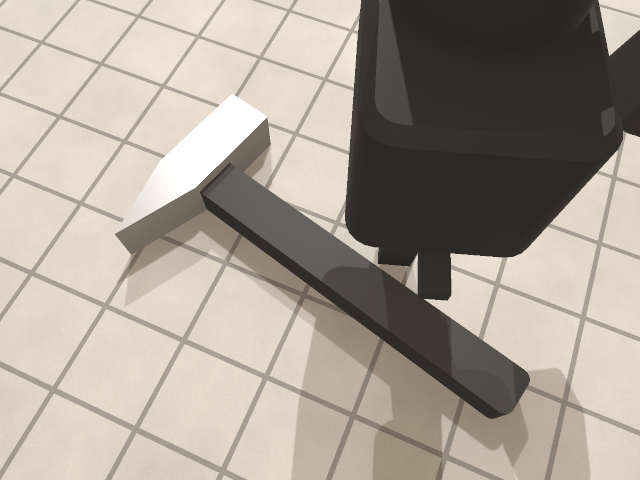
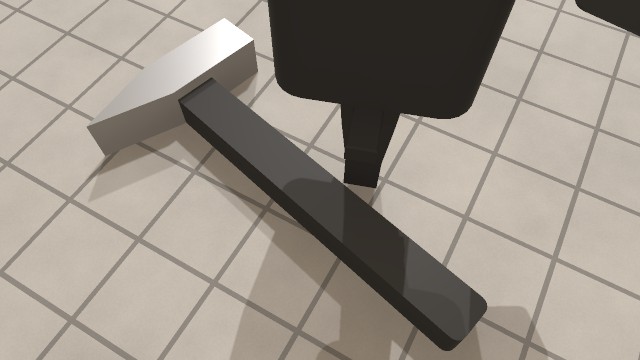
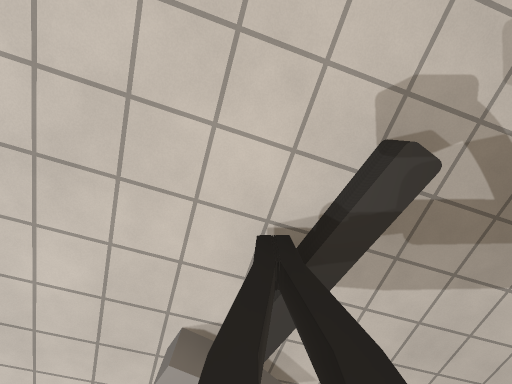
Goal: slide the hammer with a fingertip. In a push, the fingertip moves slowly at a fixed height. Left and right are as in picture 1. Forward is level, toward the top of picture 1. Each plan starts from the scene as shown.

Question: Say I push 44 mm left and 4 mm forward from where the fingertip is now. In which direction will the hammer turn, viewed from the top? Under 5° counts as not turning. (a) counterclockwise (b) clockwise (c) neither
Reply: b

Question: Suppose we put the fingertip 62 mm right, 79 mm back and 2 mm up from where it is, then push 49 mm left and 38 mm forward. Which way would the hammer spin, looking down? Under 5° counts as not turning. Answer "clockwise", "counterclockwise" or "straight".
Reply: straight

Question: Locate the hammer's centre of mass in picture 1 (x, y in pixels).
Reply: [218, 178]

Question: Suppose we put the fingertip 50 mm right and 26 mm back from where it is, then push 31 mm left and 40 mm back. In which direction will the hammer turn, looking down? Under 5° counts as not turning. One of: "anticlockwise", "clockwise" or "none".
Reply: clockwise

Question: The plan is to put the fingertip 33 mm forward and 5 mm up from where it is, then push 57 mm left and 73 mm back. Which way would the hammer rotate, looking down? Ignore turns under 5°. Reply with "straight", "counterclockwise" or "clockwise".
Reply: clockwise

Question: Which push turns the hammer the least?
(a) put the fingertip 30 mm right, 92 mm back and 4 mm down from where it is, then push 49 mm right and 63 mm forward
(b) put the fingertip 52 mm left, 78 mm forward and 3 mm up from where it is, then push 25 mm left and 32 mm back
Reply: (b)

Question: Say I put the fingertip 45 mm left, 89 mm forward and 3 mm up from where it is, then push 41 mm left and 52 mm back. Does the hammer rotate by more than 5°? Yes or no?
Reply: No

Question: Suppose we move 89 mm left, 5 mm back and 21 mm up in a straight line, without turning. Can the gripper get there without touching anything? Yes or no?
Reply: No
